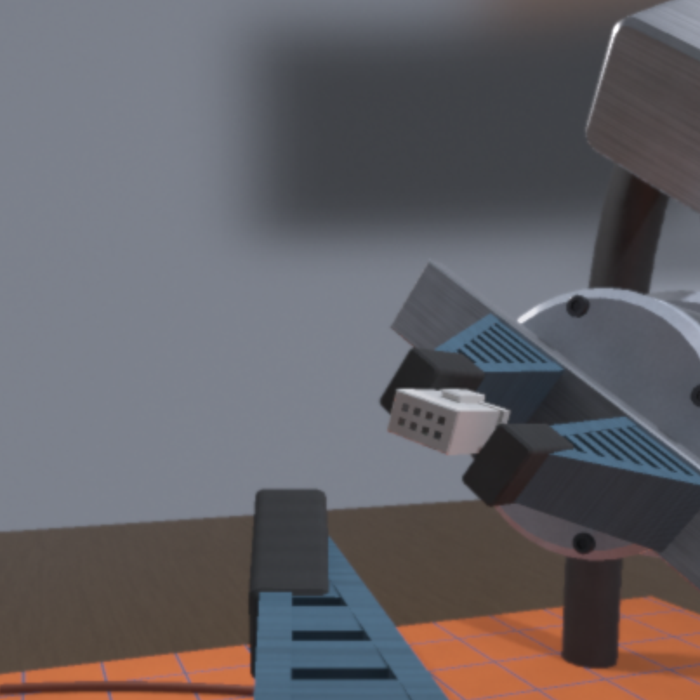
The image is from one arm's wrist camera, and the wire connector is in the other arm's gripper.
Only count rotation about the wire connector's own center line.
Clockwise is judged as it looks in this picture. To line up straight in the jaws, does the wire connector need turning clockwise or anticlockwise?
clockwise

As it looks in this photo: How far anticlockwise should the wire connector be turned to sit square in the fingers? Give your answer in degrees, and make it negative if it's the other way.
-20

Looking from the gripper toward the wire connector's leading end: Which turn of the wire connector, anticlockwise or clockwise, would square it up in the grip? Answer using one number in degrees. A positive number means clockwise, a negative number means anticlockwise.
-20
